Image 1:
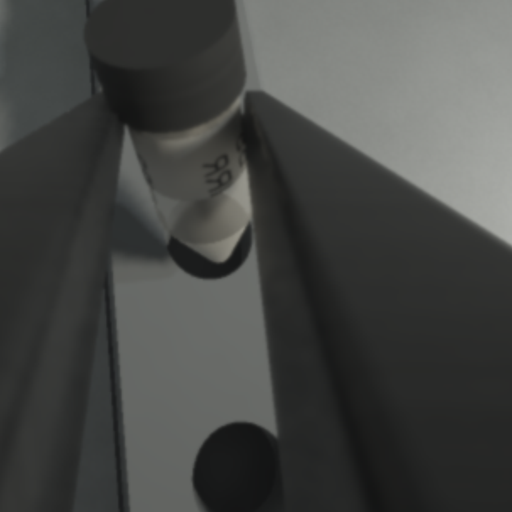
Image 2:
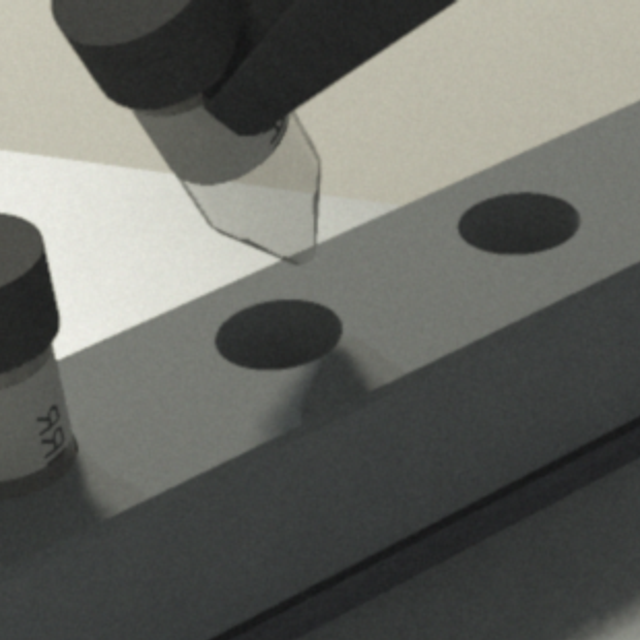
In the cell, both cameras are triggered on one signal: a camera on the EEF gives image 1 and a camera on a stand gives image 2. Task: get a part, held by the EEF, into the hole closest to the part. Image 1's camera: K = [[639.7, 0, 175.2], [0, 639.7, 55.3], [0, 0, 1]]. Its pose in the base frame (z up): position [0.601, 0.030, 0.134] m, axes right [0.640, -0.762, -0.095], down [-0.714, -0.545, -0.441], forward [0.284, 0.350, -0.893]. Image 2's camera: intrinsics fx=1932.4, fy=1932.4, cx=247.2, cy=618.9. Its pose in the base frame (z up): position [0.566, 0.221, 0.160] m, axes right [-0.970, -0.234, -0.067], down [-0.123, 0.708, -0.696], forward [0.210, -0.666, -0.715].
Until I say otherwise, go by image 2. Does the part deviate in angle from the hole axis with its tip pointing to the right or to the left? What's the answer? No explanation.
right
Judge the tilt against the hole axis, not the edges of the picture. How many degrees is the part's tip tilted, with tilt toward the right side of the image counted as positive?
17°
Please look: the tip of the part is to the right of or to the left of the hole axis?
right
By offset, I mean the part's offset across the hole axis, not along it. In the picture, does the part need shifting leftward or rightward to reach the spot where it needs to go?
It needs shifting leftward.
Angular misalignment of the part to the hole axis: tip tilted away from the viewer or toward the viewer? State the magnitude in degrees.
20° away
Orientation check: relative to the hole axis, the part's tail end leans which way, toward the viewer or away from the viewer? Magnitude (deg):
20° toward
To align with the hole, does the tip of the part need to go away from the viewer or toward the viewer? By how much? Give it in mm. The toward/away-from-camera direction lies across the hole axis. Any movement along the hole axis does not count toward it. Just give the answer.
2.7 mm toward
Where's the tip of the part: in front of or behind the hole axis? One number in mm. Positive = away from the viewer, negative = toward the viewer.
2.7
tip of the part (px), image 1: (218, 252)
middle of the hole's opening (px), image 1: (208, 233)
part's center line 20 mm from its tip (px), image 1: (197, 167)
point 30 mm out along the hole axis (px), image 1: (219, 185)
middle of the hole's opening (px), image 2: (278, 334)
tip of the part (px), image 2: (301, 252)
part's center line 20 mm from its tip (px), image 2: (234, 142)
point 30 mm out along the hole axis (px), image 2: (247, 94)
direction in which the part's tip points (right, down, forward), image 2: [0.38, 0.42, 0.82]
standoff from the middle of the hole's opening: 8.7 mm
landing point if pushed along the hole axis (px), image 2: (309, 317)
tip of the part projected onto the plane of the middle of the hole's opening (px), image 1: (215, 261)
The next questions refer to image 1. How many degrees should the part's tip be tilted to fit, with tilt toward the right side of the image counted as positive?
-11°
